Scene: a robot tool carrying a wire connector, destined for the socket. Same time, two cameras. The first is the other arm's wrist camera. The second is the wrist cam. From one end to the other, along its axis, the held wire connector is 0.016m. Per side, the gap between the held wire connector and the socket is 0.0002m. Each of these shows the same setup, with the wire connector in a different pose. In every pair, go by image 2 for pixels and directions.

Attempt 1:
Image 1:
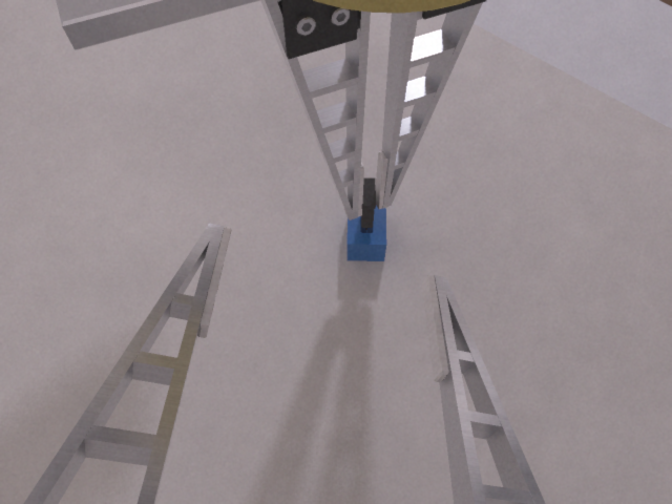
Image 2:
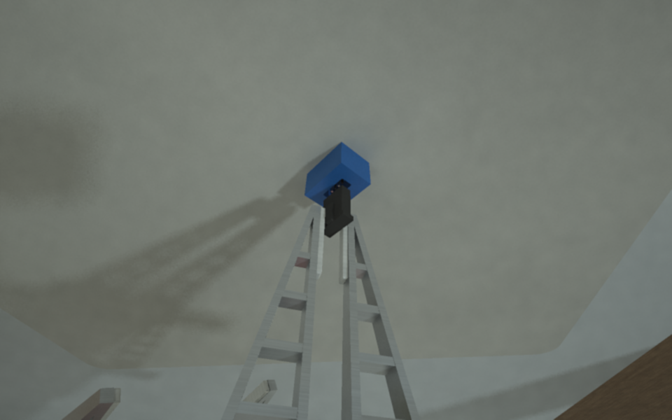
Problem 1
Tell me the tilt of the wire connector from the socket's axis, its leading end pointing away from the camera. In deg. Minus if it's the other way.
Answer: 0

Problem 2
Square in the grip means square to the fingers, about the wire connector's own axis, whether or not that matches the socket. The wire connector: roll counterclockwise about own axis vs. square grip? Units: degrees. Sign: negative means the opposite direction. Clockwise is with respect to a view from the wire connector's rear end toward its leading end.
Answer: -24

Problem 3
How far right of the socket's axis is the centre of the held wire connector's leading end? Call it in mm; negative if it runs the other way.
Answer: 0.0

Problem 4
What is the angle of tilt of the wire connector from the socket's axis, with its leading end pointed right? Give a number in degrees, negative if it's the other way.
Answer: 0

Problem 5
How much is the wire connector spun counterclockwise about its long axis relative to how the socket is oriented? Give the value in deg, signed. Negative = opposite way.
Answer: 0
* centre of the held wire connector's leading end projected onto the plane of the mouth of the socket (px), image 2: (336, 189)

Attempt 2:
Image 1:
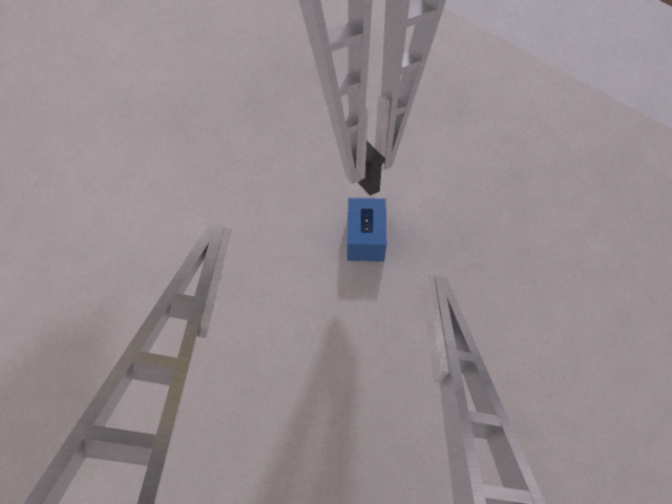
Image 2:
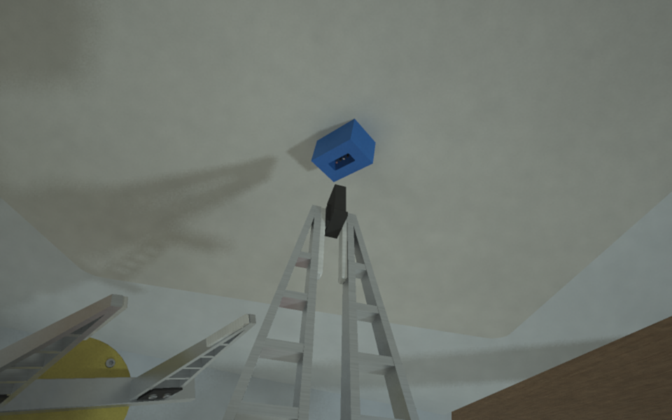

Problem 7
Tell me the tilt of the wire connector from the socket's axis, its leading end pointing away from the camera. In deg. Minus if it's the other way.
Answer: 7

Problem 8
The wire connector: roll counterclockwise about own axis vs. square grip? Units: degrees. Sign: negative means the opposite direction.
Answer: 0

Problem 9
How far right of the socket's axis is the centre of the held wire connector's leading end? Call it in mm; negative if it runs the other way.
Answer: 0.7

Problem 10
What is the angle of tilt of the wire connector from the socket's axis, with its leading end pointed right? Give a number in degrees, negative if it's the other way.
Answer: -7

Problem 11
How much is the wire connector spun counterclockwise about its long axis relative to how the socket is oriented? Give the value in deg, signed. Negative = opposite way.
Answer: 33
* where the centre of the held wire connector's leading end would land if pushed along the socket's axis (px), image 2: (343, 159)

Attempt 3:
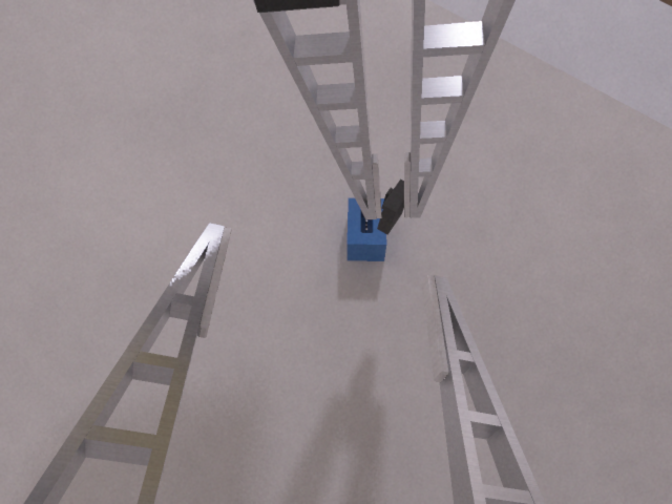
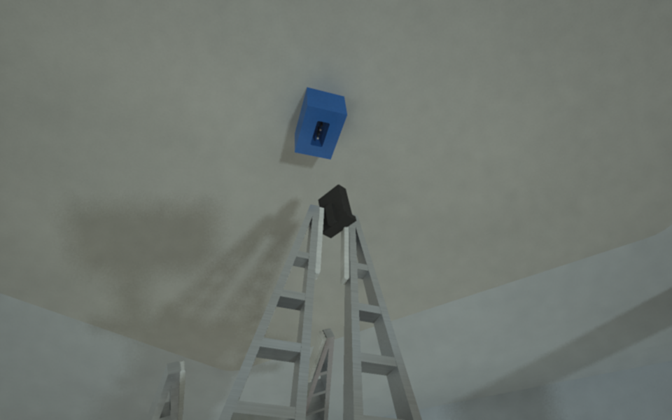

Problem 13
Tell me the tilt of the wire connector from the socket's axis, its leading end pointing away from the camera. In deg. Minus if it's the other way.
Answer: -3

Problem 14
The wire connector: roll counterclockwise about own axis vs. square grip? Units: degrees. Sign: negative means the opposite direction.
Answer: -30

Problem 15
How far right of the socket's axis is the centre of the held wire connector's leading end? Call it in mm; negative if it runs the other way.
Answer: 2.8

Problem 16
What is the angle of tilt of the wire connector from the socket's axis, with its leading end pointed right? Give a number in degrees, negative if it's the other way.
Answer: -5

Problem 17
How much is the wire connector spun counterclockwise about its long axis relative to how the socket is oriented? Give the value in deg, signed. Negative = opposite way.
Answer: -30
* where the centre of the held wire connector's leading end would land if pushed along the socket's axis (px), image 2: (329, 162)

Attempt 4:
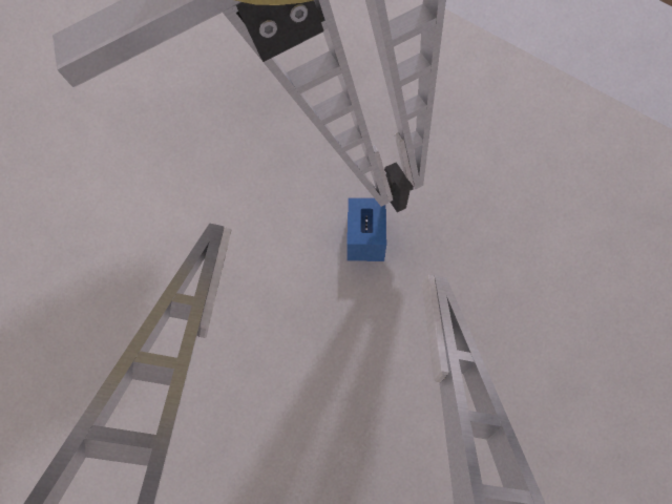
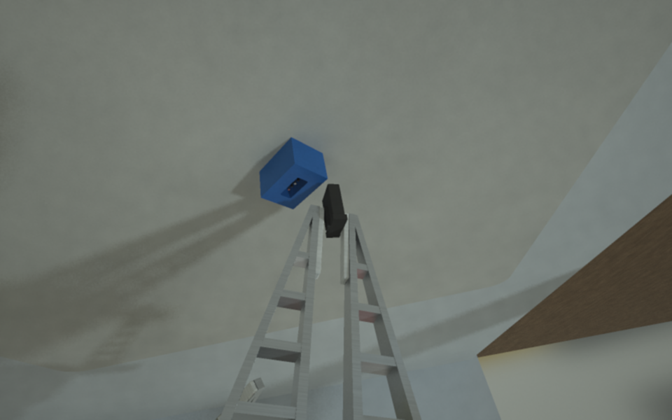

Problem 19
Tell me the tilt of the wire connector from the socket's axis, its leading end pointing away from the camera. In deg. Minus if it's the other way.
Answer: -2

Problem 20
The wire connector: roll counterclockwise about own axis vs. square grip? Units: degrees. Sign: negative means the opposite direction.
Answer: 4

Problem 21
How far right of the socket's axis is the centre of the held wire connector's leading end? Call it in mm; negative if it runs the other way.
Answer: 13.3

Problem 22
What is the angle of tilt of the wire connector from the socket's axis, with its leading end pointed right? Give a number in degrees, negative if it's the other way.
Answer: 1

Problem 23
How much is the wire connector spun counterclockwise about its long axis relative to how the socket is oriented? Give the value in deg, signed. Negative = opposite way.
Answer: 29
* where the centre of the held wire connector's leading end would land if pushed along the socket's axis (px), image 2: (329, 186)

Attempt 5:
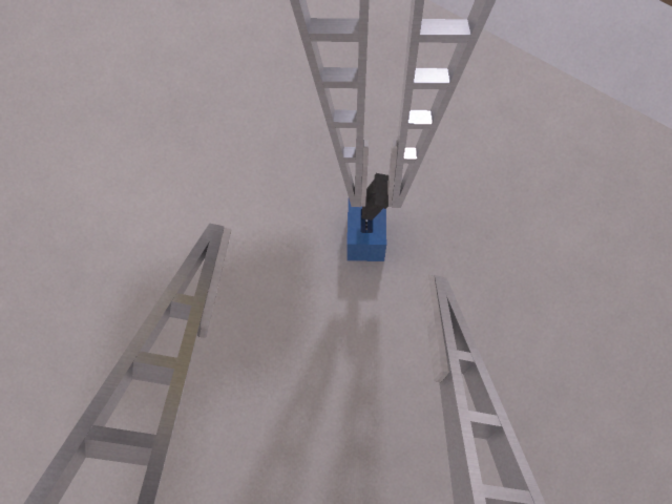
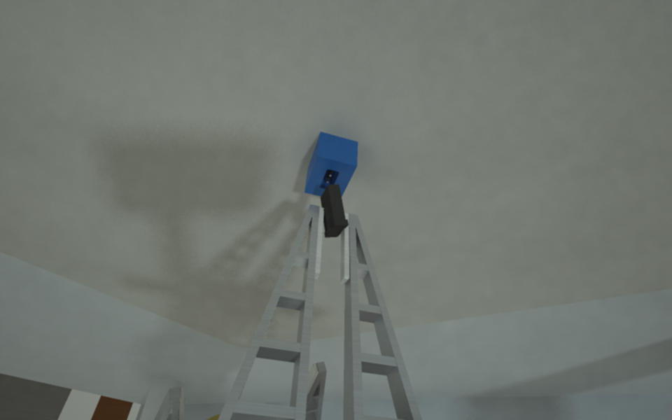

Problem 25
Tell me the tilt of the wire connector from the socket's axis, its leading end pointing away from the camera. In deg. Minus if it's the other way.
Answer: -15

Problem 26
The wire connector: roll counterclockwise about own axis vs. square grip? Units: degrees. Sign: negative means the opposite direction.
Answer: -2

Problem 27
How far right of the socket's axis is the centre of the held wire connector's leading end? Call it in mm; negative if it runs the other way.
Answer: 0.4

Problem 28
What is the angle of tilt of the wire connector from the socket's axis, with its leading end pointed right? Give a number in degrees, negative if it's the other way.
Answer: -14

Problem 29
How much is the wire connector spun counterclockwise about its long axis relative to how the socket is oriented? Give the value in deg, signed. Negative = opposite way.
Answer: 0
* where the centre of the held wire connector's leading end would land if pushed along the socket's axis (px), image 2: (330, 177)
